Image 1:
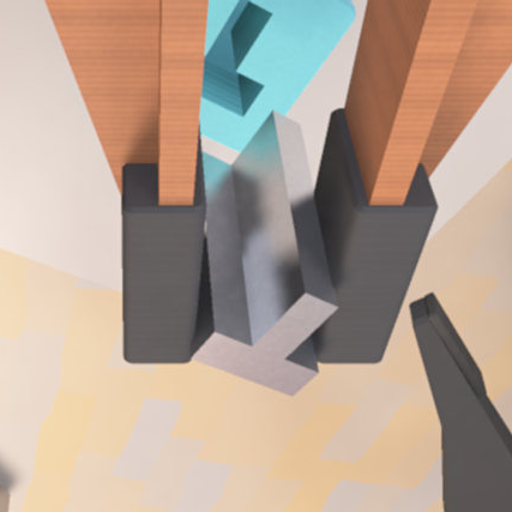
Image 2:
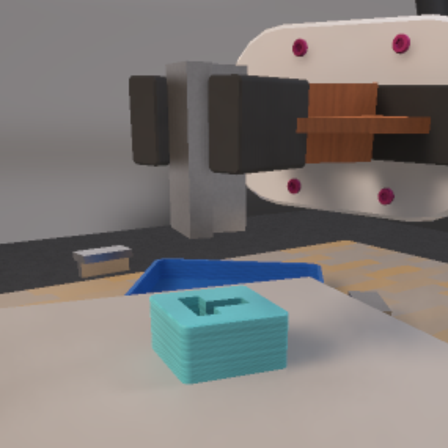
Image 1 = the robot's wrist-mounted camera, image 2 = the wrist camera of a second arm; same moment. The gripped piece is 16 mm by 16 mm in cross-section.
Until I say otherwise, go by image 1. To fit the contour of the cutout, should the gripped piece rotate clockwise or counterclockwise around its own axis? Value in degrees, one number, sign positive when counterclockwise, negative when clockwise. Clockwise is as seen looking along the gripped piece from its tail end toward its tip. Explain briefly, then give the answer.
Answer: Across its tip, its midline runs from [208, 136] to [297, 180]
Matched to the cutout, that would run from [207, 138] to [298, 179]
So it's rolled about 2° clockwise
So: 2
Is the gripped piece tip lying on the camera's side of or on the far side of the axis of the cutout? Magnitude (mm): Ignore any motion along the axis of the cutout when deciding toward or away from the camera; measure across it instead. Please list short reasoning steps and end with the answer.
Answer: Image 1: tip at [254, 159], cutout at [227, 53]
Image 2: tip at [211, 230], cutout at [216, 303]
Let g be the gap along the axis, d the offset away from image 1's camera, and s the offset to the right in image 1
s ≈ 1.8 mm
In image 1 it looks 15.1 mm out along the axis: 0.49 g + 0.87 d - 0.01 s = 15.1
In image 2 it looks 17.8 mm out along the axis: 0.96 g - 0.26 d - 0.14 s = 17.8
Solving: g = 20.4 mm, d = 5.9 mm
So: Far side, 5.9 mm
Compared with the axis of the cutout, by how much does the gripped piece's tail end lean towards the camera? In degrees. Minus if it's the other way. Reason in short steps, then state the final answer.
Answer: If it were straight, the gripped piece would be seen about 36° from end-on
It's seen about 36° from end-on
Its tail end leans 36 - 36 = 0°
So: 0
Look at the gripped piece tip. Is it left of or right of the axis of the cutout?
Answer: Right
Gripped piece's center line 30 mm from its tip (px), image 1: [274, 302]
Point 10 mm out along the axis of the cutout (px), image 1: [232, 88]
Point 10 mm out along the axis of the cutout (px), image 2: [216, 266]
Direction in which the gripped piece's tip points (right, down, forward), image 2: [-0.02, 0.92, 0.40]
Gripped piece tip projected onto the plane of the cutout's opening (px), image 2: [212, 310]
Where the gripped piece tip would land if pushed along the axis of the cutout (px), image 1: [243, 83]
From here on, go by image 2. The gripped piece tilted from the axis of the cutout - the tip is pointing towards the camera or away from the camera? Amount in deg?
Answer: 0°
